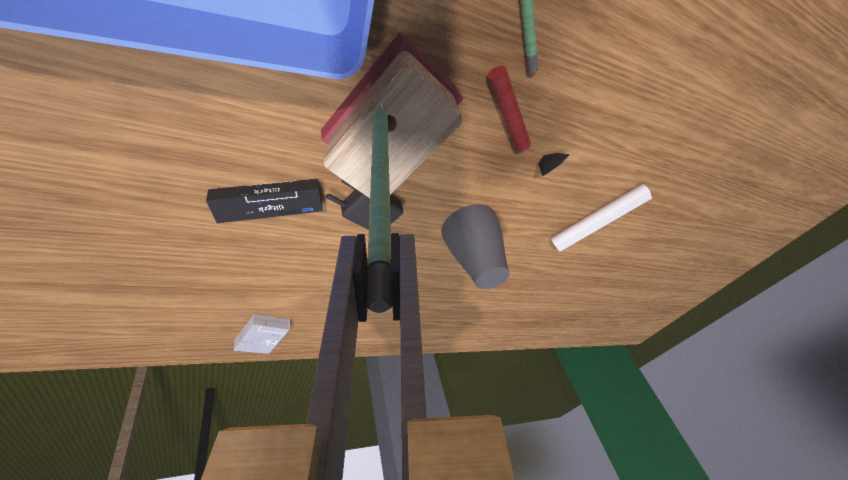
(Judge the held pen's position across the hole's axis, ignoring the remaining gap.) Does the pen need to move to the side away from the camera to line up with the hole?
Yes
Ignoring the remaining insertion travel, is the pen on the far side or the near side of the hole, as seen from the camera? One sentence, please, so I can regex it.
It is on the near side.
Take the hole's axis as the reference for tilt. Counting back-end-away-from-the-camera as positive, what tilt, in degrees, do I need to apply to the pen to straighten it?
-2 degrees
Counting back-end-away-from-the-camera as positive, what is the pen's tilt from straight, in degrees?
2 degrees
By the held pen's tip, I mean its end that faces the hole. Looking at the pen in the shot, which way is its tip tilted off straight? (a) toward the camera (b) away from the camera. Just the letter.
a
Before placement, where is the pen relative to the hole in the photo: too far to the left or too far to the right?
It's too far to the left.
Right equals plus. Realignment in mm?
4.3 mm
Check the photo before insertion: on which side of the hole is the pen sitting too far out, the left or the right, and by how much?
The left, 4.3 mm
